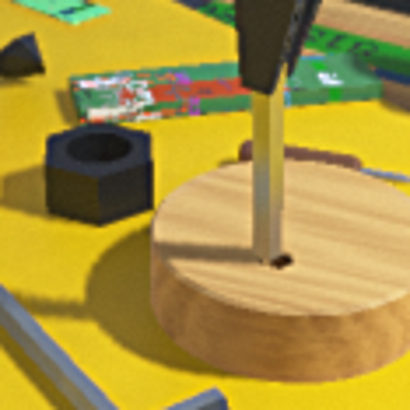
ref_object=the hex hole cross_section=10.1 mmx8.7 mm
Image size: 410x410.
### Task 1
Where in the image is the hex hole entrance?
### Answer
x=276, y=258
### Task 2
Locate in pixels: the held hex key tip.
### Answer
x=266, y=252
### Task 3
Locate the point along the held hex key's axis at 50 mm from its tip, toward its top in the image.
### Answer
x=267, y=104
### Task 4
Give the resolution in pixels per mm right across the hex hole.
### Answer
3.4
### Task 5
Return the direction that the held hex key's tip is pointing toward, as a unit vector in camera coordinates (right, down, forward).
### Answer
[0.02, 0.77, 0.64]
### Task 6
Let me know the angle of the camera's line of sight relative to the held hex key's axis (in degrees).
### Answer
53.3 deg
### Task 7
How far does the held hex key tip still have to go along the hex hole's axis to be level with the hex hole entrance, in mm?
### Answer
1 mm
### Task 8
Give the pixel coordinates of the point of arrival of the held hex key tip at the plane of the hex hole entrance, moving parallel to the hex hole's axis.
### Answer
x=266, y=256
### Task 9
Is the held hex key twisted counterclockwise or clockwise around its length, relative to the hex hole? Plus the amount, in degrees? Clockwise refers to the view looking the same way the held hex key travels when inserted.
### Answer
Hard to tell from this view: somewhere between 37.0 deg clockwise and 9.0 deg counterclockwise. I'd look again from closer, or from another side.
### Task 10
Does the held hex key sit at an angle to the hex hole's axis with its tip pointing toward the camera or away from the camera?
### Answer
away
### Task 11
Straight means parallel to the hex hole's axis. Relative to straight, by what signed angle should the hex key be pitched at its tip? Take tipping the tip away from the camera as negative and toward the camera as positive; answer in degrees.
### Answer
+3.9°
